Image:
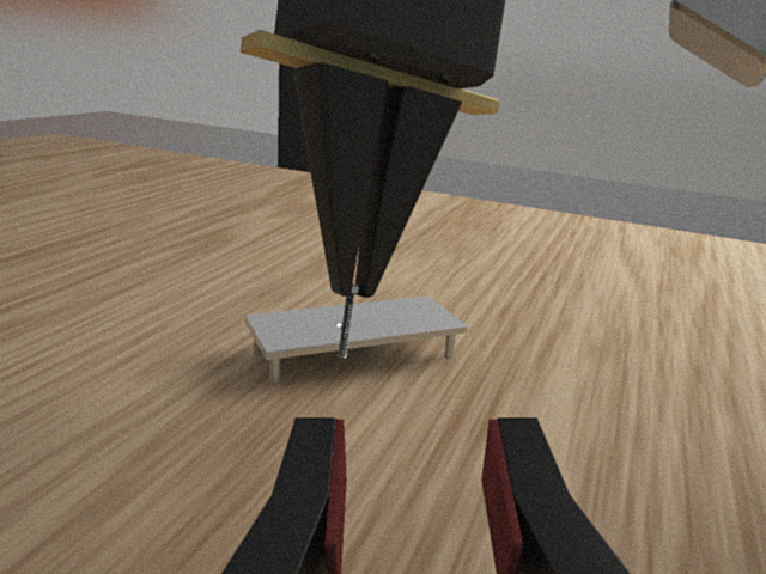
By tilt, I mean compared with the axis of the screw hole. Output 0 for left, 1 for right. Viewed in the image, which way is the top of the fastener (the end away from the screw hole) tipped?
1
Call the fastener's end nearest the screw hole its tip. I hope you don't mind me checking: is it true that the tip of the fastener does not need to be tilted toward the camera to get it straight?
Yes
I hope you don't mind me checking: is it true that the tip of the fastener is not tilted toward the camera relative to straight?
No
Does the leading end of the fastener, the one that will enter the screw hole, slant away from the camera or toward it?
toward
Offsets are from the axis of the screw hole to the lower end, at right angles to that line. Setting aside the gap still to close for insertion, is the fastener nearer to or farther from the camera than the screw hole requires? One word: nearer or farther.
nearer
